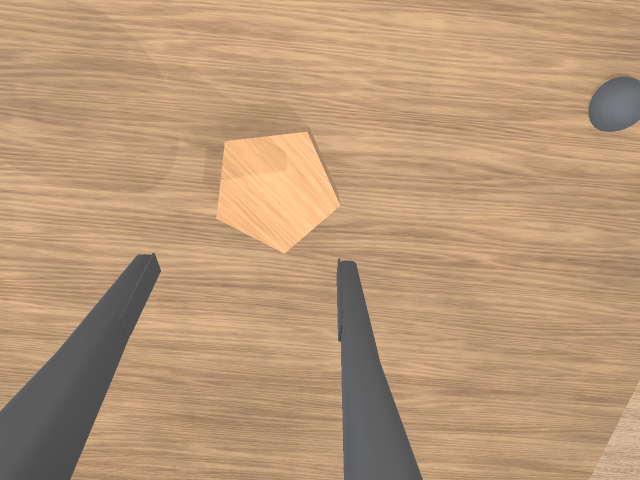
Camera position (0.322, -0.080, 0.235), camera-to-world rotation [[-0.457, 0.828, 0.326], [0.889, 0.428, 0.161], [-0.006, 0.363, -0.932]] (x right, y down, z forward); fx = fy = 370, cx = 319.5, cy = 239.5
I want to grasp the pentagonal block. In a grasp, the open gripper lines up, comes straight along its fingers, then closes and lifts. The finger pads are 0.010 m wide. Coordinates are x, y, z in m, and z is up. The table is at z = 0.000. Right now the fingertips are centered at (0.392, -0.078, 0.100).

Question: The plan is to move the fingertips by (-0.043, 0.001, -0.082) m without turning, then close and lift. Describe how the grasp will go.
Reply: A finger hits the pentagonal block on the way in.

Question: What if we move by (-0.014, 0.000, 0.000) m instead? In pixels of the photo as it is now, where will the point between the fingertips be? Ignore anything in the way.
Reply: (261, 236)

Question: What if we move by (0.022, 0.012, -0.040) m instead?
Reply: (267, 275)
